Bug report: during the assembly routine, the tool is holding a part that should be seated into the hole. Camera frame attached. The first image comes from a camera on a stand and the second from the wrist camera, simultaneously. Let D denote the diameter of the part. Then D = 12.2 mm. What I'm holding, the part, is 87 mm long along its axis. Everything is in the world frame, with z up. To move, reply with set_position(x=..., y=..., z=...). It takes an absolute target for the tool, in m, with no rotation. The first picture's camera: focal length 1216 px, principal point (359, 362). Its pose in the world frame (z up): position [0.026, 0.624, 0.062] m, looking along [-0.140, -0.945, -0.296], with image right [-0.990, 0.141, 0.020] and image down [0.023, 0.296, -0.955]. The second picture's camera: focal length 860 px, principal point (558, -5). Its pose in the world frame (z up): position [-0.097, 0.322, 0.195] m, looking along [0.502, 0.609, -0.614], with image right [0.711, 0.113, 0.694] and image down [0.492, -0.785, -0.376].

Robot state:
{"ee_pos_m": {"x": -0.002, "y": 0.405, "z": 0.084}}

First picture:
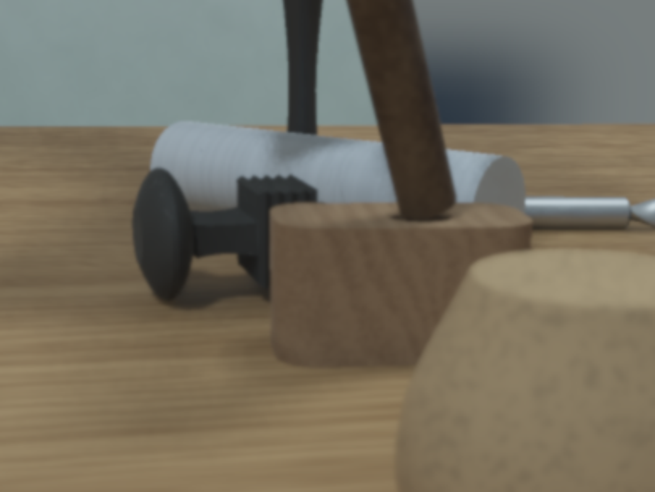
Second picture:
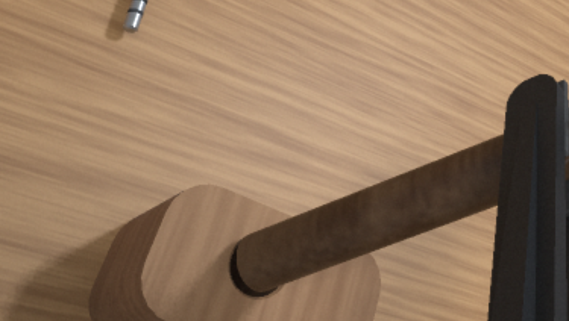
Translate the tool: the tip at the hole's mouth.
set_position(x=0.000, y=0.405, z=0.082)
